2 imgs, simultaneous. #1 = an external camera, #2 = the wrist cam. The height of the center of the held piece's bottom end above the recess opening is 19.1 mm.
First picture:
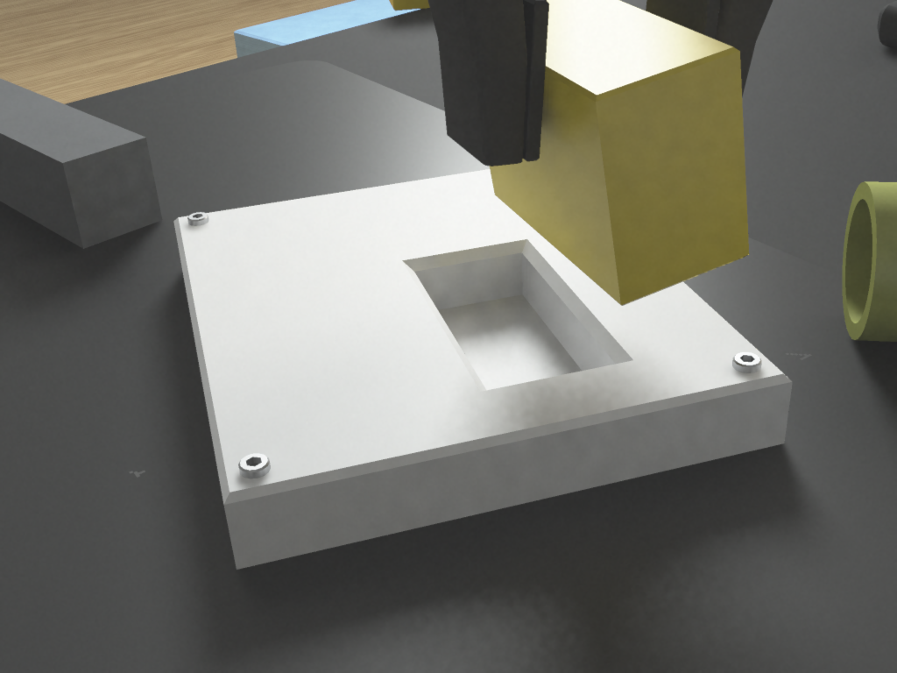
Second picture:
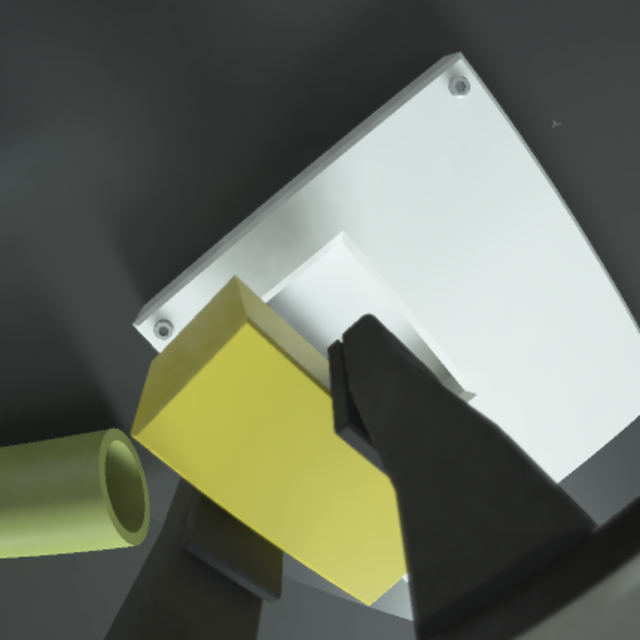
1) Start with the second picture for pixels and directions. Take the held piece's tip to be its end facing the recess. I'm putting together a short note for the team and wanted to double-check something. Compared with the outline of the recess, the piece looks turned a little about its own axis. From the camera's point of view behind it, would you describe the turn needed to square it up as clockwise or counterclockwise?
Clockwise
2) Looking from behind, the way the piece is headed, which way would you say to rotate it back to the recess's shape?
Clockwise.
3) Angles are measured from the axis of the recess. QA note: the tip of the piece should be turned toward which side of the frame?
Right
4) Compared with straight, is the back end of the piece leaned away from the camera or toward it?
Toward the camera
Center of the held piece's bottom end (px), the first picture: (610, 225)
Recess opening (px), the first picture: (506, 305)
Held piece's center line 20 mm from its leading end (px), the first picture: (597, 119)
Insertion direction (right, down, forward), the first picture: [0.05, 0.86, 0.50]
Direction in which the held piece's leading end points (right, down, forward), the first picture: [0.19, 0.81, 0.55]
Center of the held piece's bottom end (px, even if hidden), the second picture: (284, 399)
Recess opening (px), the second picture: (368, 356)
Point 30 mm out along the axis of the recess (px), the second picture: (393, 421)
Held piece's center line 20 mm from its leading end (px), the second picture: (300, 442)
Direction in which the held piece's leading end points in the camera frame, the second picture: [-0.16, -0.11, 0.98]
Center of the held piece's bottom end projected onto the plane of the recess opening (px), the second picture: (282, 360)
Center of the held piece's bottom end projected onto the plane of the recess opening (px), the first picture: (607, 320)
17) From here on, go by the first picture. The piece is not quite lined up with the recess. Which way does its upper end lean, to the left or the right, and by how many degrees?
To the left, 8°
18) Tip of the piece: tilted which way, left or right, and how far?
8° to the right
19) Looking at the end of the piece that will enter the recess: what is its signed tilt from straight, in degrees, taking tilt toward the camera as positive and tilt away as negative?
-4°
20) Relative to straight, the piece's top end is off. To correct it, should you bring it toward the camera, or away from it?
away
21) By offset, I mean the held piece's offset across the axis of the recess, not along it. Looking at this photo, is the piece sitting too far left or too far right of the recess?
It's sitting too far right.
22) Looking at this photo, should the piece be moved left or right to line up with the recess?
It should be moved left.
